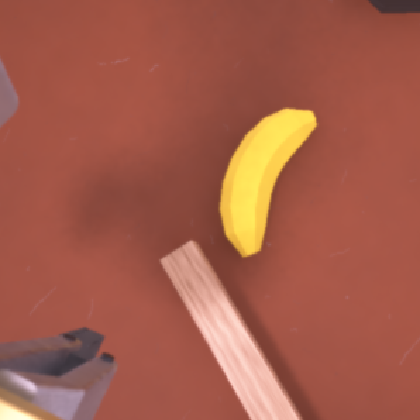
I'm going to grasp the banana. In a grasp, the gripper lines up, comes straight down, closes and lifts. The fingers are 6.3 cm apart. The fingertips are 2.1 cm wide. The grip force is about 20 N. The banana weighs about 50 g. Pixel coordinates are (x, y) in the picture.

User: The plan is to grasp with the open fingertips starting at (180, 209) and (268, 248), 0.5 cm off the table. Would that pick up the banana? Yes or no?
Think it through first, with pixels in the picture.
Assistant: Way in: clear.
The fingers overlap it by 2.0 cm from their tips.
Width at the pads: 2.9 cm
Once gripped, the pads press on it about 15° from head-on.
Weight: about 50 g
Center of mass: (260, 171), 4.1 cm horizontally from the middle of where it's gripped
The pads can hold that.
Answer: Yes
